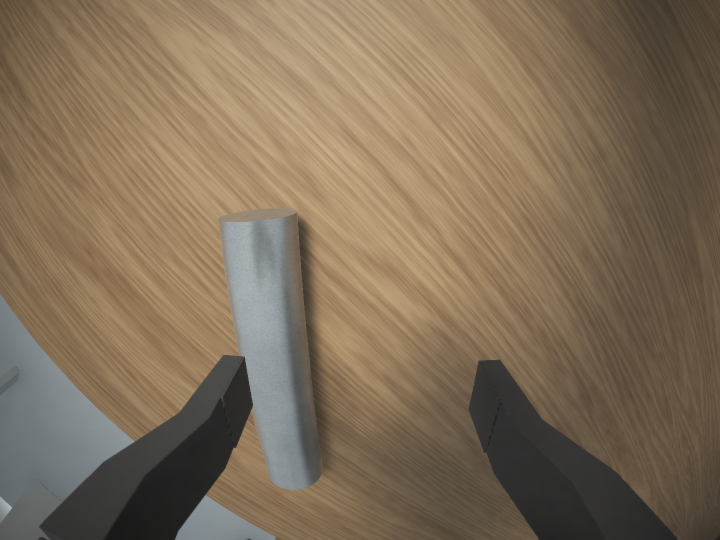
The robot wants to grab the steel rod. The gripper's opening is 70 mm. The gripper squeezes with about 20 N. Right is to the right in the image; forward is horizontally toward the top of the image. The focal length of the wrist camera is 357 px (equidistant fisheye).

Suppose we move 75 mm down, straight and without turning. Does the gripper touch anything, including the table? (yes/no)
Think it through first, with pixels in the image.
Path of the gripper's tip: (361, 387) to (362, 295)
Height above the table: 92 mm to 18 mm
After 57 mm, a finger hits the steel rod at (271, 326).
Answer: yes
